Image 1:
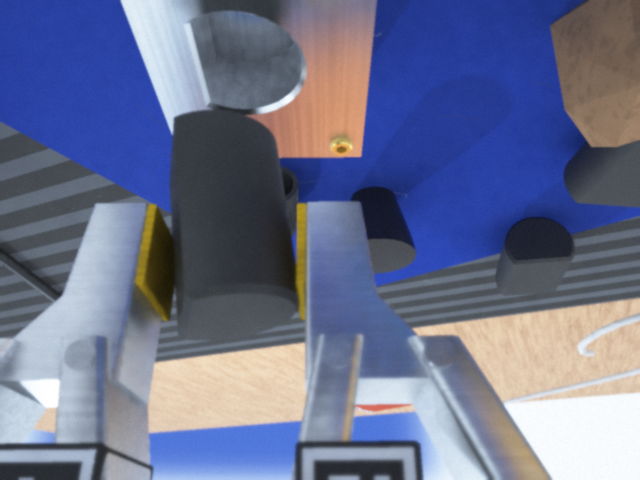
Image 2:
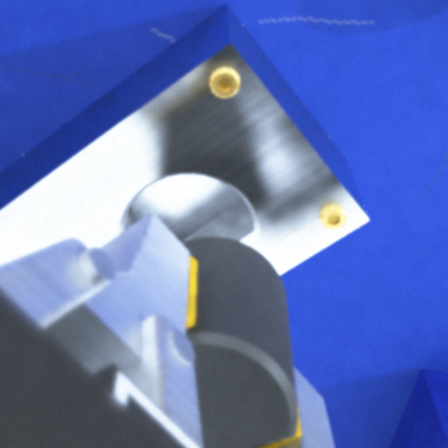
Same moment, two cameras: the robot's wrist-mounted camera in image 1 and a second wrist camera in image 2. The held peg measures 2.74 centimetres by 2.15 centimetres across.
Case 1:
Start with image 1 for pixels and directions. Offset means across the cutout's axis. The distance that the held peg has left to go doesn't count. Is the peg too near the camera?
No
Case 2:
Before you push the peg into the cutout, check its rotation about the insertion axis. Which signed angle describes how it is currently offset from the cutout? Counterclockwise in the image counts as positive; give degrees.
-16°
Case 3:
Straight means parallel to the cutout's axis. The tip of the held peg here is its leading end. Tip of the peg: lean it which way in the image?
Right
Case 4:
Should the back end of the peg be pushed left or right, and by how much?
Left, 9°
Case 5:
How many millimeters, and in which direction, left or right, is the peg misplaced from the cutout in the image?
4.0 mm, left
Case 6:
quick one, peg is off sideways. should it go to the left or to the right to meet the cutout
to the right
